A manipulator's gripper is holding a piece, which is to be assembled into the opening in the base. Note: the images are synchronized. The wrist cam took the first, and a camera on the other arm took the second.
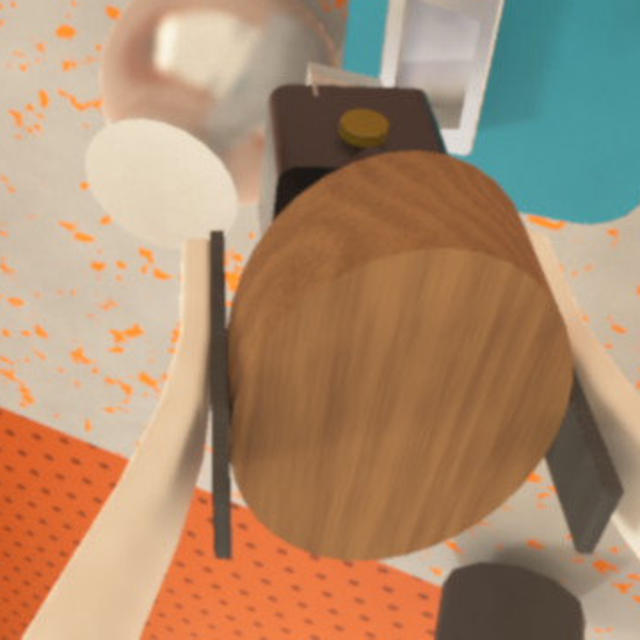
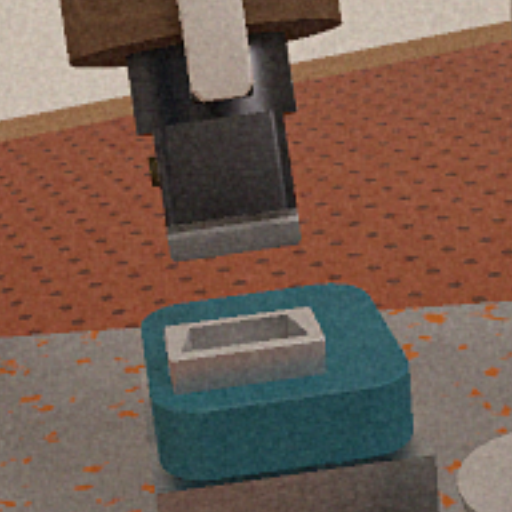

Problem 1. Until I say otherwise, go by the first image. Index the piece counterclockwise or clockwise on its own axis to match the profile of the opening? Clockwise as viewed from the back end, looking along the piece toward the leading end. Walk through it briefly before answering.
Across its leading end, its midline runs from (300, 129) to (368, 131)
Matched to the opening, that would run from (300, 131) to (368, 129)
So it's rolled about 3° clockwise
=> counterclockwise
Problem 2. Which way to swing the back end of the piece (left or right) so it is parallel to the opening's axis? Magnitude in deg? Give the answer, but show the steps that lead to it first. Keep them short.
Leading end at (334, 130)
50 mm back along its center line: (380, 368)
If it were straight, that would be at (238, 354)
The difference has a component of 138.3 px right
At about 8.22 px/mm, that's 138.3 / 8.22 = 16.8 mm
Its back end leans asin(16.8 / 50) = 20° that way, so its leading end points left
=> left, 20°
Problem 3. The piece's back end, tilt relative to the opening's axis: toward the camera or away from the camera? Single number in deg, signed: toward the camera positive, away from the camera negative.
4
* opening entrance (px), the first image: (432, 72)
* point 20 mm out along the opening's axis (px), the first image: (412, 134)
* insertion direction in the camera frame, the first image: [0.34, -0.62, 0.70]
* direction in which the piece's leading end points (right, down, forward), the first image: [0.00, -0.65, 0.76]
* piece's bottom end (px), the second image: (236, 253)
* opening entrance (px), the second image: (242, 332)
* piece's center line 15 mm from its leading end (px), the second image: (225, 182)
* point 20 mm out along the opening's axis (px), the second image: (232, 248)
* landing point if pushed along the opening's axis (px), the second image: (247, 355)
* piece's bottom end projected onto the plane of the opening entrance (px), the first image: (365, 59)
